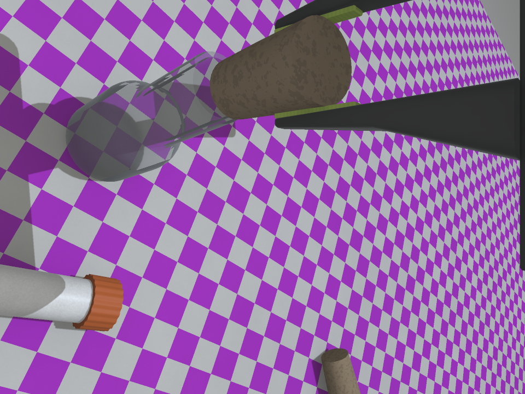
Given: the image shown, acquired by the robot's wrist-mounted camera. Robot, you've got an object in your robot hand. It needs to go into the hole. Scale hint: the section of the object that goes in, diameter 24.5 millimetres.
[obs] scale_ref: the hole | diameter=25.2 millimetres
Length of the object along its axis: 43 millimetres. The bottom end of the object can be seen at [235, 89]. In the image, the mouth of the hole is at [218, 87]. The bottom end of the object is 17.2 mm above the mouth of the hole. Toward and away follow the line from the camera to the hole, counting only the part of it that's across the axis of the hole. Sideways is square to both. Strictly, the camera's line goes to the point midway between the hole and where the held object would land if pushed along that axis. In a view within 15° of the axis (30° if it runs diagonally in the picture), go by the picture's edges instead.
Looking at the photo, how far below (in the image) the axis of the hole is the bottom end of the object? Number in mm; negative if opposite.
3.2
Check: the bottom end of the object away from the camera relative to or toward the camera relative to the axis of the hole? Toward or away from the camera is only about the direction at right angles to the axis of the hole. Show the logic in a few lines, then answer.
Tip at [235, 89], hole at [218, 87]
Gap along the axis ≈ 17.2 mm
Pushed straight in, it lands at [207, 102]
Its miss has a component of 16.4 px toward the camera
Scale that way ≈ 1.85 px/mm
Offset = 16.4 / 1.85 = 8.9 mm
Final answer: toward
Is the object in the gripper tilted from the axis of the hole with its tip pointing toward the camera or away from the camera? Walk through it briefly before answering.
If it were straight, the object would be seen about 45° from end-on
It's seen about 39° from end-on
Its tail end leans 45 - 39 = 6° toward the camera, so its tip points away from the camera
Final answer: away
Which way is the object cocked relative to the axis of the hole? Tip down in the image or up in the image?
up
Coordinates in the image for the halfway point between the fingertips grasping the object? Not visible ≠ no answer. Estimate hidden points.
[278, 75]
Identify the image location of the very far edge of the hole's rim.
[238, 78]
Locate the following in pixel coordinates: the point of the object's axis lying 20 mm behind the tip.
[271, 77]
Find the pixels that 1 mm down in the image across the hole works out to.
2.6
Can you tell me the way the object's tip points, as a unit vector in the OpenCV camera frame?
[-0.65, 0.00, 0.76]
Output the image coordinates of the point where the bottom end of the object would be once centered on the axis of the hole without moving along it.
[246, 74]
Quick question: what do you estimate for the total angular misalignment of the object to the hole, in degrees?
8
